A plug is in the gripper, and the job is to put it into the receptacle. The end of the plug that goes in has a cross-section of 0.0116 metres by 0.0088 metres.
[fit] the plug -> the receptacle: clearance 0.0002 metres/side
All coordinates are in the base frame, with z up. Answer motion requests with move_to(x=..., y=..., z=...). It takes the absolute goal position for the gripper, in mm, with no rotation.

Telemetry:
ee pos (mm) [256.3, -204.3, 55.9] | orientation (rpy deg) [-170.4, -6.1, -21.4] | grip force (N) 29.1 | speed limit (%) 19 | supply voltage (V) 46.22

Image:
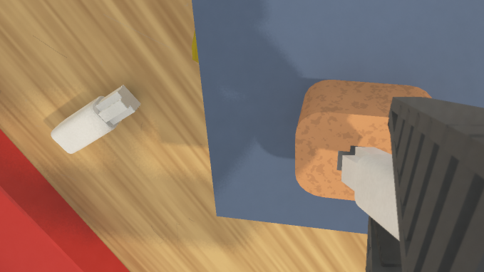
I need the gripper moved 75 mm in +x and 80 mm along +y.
move_to(x=331.3, y=-124.3, z=55.9)
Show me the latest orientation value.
[-170.4, -6.1, -21.4]
